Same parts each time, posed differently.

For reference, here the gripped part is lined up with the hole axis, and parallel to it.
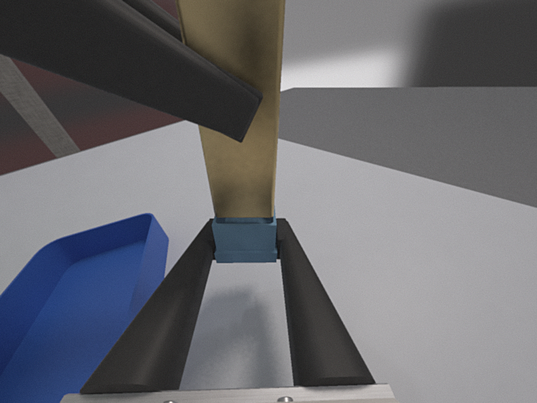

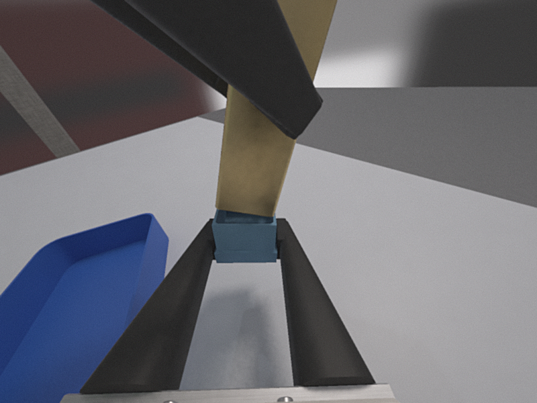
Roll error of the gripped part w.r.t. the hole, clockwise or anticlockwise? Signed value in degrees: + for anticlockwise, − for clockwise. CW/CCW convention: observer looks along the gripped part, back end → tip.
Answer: 2

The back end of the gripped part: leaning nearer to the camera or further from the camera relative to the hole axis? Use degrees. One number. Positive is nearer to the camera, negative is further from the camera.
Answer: -5

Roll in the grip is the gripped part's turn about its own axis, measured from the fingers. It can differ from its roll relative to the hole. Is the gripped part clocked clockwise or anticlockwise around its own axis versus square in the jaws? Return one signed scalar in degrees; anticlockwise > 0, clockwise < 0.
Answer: -25
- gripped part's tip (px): (245, 199)
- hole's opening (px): (246, 205)
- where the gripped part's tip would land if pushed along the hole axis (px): (246, 205)
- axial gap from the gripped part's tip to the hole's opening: 5.0 mm
